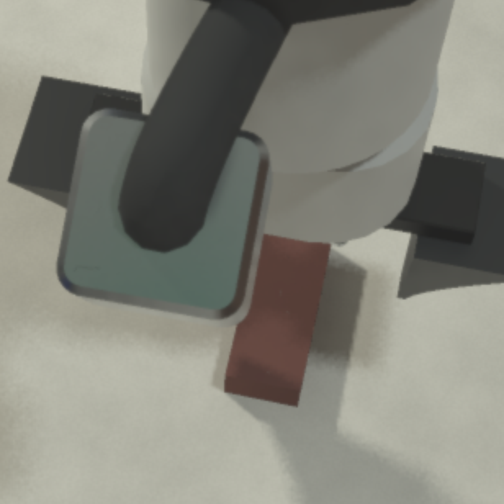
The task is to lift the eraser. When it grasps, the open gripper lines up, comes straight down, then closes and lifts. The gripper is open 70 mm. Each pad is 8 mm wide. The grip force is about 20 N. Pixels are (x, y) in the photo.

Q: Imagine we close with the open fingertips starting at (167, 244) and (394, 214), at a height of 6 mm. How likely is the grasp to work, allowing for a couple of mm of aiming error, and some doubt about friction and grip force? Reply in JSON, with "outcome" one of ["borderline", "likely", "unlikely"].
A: {"outcome": "borderline"}
